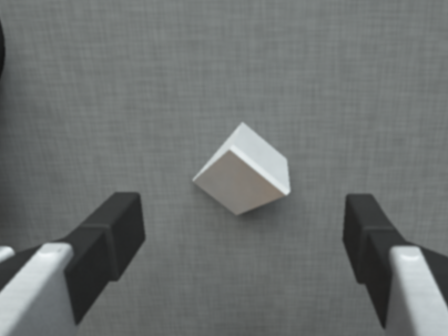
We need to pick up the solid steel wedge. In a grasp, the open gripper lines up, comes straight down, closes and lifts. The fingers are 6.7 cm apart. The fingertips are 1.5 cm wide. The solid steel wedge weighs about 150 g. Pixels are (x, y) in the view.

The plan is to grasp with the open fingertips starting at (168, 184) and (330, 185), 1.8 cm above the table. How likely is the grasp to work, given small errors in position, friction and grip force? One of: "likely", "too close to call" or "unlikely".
too close to call
